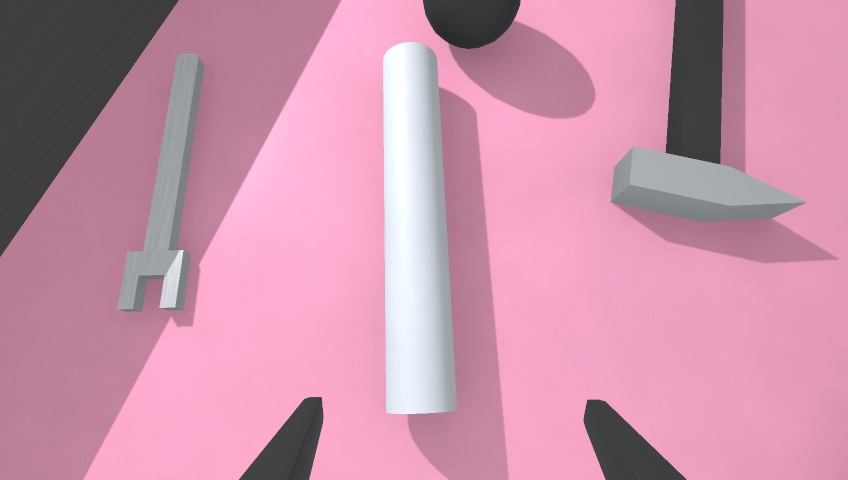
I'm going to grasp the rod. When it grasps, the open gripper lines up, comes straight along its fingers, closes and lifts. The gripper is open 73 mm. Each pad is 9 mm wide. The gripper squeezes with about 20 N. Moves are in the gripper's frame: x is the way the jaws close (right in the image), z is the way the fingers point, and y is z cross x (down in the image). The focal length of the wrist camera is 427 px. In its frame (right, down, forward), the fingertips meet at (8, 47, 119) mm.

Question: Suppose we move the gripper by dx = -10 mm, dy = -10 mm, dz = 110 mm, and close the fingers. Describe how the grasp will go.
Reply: The fingers miss it, and close on air.

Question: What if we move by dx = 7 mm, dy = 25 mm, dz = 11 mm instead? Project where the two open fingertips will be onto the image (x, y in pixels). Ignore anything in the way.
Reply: (355, 443) and (581, 445)

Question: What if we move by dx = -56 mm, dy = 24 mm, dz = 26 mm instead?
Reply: (183, 404) and (390, 406)

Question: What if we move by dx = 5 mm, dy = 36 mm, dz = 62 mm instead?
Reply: (371, 368) and (535, 370)

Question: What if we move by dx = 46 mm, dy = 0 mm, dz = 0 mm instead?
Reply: (489, 409) and (750, 411)
